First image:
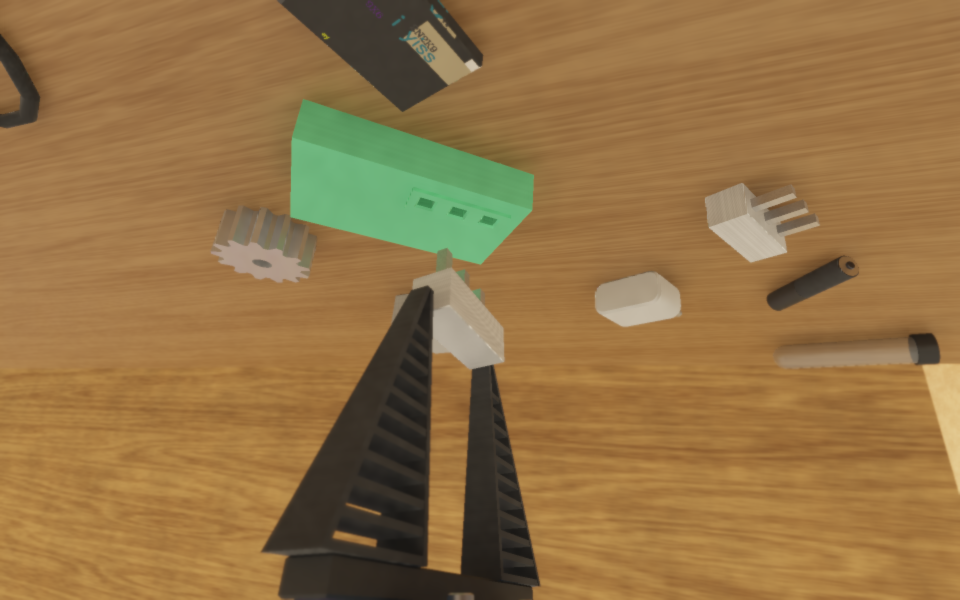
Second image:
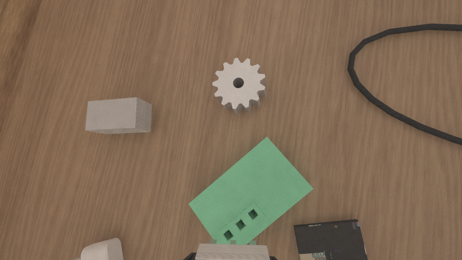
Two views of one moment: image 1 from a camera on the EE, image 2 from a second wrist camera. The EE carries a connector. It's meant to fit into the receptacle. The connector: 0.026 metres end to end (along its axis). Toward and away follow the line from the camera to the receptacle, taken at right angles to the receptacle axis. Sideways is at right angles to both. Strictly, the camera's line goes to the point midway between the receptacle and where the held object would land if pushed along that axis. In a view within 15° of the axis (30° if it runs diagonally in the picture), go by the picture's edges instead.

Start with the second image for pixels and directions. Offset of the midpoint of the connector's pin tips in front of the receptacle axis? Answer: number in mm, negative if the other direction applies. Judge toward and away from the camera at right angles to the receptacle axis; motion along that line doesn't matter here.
-4.0

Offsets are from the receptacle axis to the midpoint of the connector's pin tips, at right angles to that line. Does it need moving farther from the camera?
No.

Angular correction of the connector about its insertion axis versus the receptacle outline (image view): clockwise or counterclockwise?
counterclockwise

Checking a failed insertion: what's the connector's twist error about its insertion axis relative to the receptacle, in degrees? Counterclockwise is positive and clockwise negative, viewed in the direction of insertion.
-42°

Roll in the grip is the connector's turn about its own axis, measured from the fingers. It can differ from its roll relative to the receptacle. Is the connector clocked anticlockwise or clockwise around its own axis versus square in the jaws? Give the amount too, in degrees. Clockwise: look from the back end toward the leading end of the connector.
Anticlockwise, 1 degree

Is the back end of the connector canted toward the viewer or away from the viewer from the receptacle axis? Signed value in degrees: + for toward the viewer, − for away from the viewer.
-5
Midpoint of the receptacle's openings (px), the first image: (457, 213)
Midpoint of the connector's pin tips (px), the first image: (462, 273)
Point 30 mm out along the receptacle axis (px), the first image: (449, 289)
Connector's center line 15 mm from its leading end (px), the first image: (461, 310)
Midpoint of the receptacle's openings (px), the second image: (240, 225)
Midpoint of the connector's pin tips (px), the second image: (233, 242)
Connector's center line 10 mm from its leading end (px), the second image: (232, 252)
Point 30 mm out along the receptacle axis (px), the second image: (233, 239)
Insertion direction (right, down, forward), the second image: [0.19, 0.16, 0.97]
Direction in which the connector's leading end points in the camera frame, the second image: [0.03, -0.02, 1.00]
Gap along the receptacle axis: 24.2 mm
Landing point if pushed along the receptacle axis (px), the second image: (239, 230)
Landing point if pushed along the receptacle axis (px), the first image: (468, 212)

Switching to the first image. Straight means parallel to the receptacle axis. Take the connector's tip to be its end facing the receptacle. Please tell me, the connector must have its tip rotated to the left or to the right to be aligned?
To the right.

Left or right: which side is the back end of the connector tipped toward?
Right
